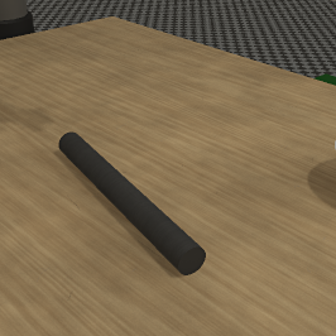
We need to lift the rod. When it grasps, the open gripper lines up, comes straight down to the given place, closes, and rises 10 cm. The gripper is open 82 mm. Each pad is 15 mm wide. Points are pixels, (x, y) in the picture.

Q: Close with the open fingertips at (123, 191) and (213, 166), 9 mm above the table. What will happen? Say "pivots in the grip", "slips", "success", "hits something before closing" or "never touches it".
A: hits something before closing
